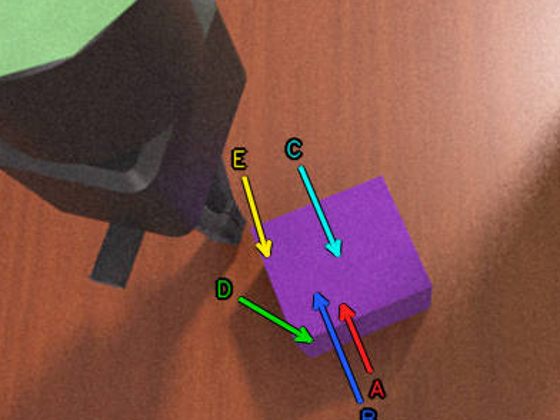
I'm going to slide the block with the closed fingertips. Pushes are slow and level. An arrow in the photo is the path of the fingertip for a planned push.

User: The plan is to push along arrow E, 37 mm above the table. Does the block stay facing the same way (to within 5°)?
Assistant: No
